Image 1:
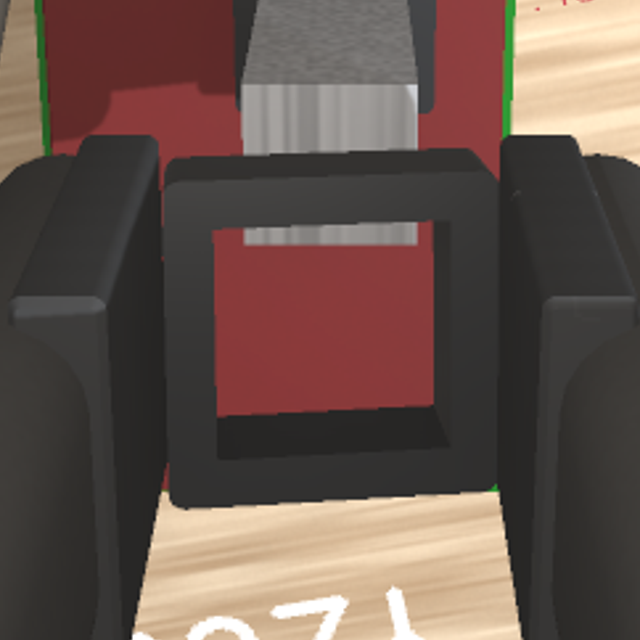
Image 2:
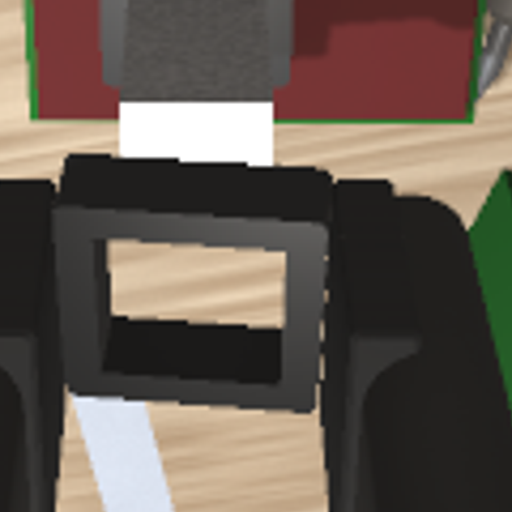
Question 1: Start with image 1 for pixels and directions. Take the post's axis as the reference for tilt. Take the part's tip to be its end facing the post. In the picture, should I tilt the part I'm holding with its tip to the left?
No

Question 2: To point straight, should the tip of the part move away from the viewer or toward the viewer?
toward

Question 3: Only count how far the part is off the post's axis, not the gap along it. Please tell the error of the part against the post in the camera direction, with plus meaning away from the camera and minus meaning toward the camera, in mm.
+2 mm

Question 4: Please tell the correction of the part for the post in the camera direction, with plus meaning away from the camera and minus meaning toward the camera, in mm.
-2 mm

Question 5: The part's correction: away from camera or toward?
Toward the camera.
